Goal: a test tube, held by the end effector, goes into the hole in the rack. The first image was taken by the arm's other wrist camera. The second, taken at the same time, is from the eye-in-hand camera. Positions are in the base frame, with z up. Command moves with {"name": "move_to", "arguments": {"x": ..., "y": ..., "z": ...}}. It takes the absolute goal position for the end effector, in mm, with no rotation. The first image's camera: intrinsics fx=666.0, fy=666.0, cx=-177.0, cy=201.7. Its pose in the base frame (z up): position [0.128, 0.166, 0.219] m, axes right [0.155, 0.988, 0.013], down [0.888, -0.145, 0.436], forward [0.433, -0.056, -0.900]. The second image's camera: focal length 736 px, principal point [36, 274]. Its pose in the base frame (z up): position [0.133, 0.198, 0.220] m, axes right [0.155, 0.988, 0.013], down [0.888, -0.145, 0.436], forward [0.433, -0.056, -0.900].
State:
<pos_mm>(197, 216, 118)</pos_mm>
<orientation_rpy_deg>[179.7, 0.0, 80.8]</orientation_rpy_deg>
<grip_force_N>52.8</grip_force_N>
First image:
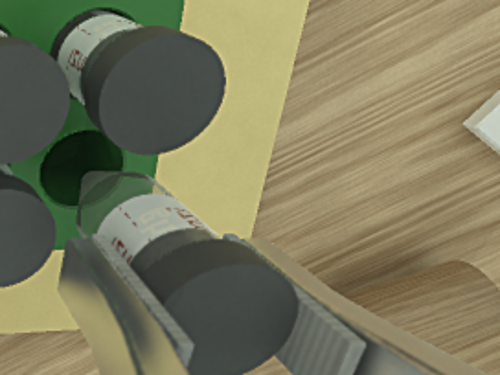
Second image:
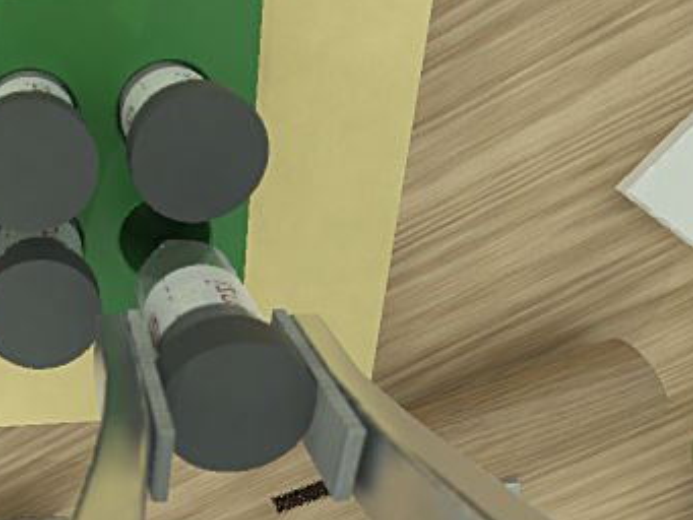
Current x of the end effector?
197
